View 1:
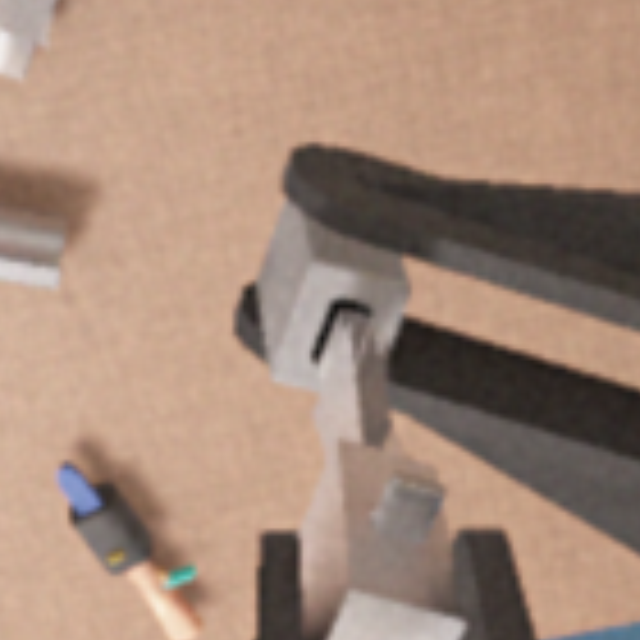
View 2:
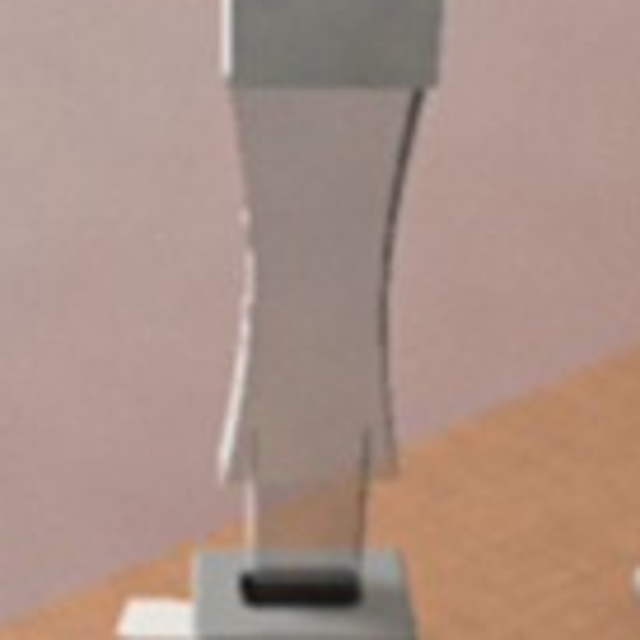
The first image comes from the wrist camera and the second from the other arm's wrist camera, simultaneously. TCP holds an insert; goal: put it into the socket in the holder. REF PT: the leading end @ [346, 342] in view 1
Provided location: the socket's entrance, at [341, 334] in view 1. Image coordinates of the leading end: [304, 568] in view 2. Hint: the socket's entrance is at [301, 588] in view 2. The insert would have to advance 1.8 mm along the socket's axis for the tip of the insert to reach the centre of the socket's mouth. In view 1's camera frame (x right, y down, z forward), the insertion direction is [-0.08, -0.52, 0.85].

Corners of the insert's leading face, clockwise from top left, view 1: [341, 306], [376, 317], [351, 377], [317, 367]
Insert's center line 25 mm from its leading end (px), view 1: [359, 462]
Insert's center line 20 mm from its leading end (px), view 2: [316, 282]
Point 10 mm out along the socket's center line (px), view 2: [306, 460]
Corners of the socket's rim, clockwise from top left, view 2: [238, 568], [359, 567], [366, 608], [240, 609]
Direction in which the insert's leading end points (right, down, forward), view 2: [0.00, 0.86, 0.52]
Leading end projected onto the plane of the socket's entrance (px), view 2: [303, 591]
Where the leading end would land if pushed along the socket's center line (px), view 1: [344, 334]

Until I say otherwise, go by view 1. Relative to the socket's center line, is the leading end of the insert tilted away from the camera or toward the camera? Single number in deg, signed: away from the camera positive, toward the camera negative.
3

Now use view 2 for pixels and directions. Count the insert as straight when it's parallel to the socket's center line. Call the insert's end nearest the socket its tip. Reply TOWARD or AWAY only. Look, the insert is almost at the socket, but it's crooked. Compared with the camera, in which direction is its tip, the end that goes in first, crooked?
TOWARD
